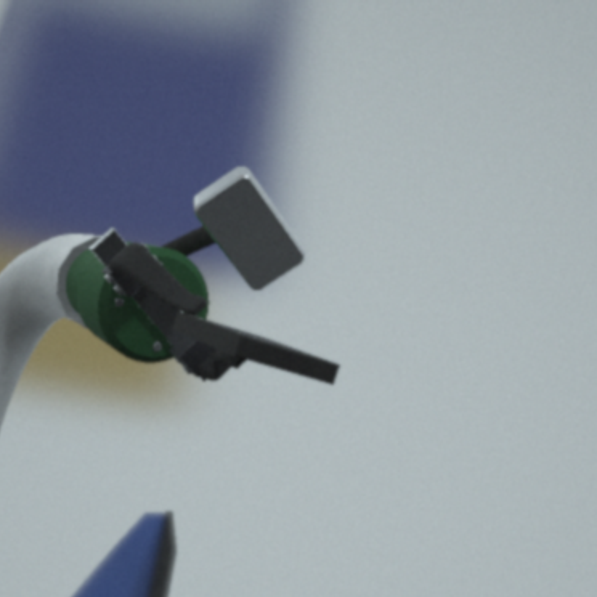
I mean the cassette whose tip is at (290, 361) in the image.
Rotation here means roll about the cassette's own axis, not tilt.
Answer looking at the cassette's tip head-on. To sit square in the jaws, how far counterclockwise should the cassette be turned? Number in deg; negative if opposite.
-32

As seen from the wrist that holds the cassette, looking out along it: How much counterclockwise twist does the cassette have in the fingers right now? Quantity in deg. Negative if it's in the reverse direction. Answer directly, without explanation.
-32

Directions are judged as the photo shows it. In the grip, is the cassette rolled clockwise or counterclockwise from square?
counterclockwise

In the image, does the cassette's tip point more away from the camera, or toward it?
toward

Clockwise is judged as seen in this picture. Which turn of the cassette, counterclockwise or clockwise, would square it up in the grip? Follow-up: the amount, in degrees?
clockwise, 32°
